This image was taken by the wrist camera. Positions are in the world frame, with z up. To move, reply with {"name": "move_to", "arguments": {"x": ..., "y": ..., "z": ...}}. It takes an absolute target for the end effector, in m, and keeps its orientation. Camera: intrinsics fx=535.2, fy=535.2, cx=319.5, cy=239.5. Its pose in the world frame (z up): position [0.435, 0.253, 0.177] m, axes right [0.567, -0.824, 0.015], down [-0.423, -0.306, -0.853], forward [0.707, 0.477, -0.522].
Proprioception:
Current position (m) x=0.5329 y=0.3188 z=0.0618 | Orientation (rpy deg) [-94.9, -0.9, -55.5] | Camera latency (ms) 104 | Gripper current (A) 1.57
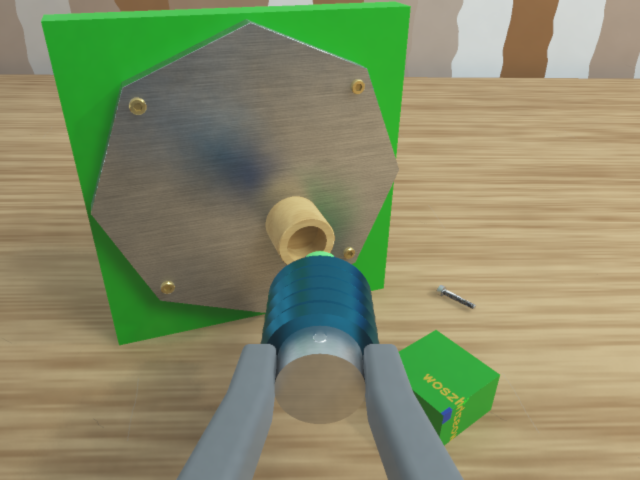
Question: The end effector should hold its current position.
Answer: {"name": "move_to", "arguments": {"x": 0.5329, "y": 0.3188, "z": 0.0618}}
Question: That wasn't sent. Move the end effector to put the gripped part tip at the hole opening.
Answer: {"name": "move_to", "arguments": {"x": 0.5421, "y": 0.3318, "z": 0.0640}}
